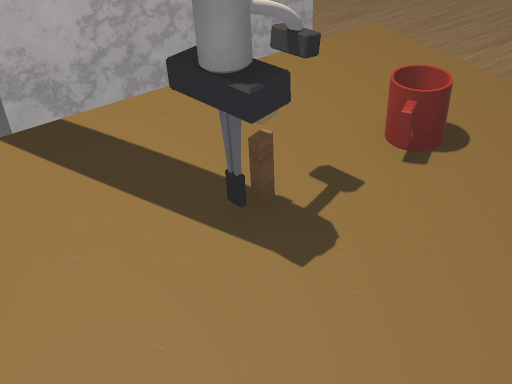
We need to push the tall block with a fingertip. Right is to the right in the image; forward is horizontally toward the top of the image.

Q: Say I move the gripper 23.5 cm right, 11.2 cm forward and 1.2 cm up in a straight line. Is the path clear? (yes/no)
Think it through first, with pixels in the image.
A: Path of the gripper's tip: [237, 202] to [438, 129]
Height above the table: 1.4 cm to 2.5 cm
After 1.9 cm, a finger hits the tall block at [249, 162].
Answer: no
